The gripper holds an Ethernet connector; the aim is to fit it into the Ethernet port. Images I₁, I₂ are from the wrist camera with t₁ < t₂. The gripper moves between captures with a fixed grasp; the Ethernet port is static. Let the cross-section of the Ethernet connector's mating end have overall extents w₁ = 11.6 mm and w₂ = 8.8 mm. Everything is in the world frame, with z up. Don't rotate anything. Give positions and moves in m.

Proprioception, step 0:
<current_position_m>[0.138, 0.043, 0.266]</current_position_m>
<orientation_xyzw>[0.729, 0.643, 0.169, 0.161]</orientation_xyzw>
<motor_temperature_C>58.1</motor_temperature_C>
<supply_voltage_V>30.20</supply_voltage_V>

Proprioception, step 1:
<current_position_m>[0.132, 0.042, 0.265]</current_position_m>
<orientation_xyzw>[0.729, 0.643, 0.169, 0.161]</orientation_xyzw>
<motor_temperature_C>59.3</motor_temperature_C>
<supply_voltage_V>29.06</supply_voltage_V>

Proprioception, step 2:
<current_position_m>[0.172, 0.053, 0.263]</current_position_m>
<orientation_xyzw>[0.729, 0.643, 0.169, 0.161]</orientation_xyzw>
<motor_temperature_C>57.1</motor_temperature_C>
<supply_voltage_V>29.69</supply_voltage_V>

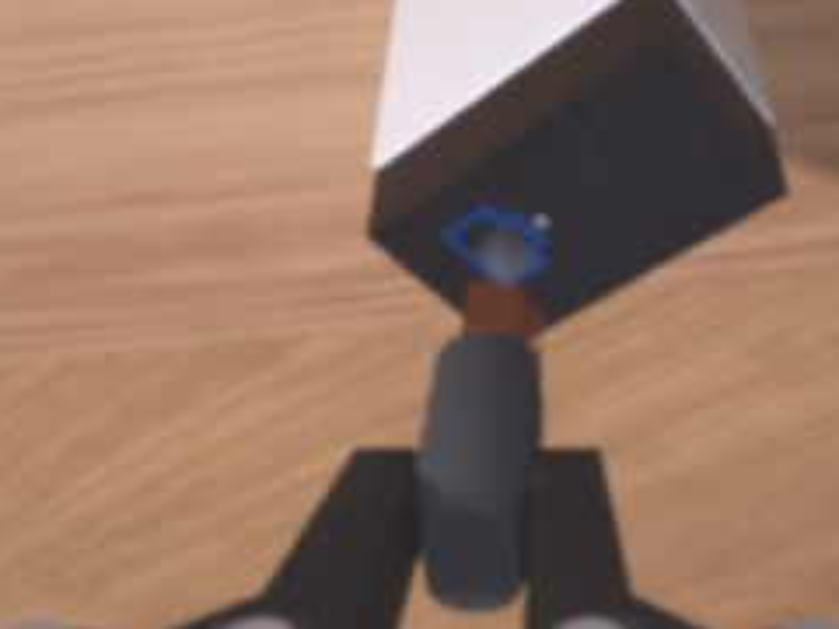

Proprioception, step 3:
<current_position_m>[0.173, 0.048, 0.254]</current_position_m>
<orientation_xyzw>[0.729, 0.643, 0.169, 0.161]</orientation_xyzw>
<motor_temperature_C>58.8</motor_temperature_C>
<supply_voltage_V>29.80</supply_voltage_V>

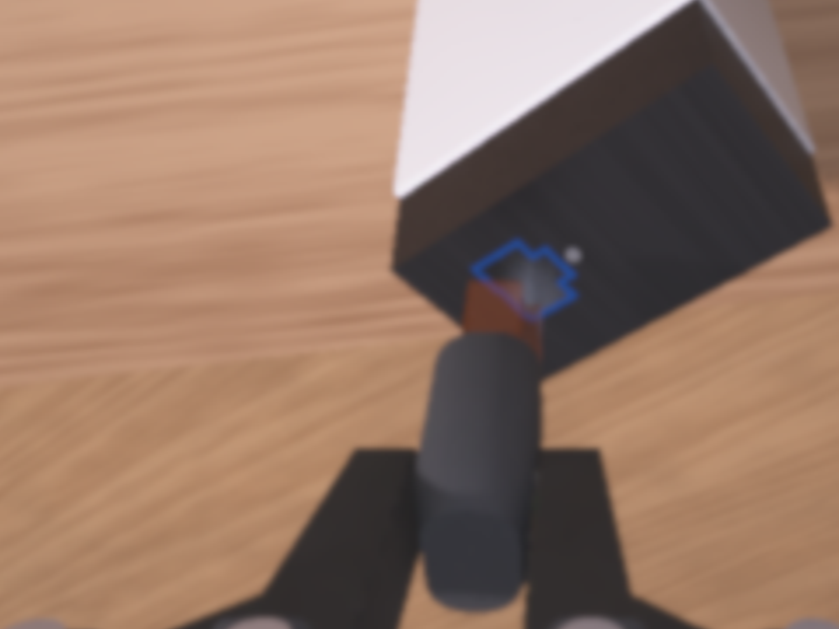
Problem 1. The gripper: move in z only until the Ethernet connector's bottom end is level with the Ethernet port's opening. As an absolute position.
[0.173, 0.048, 0.241]
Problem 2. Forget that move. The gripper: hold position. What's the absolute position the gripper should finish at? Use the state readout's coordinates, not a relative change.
[0.173, 0.048, 0.254]
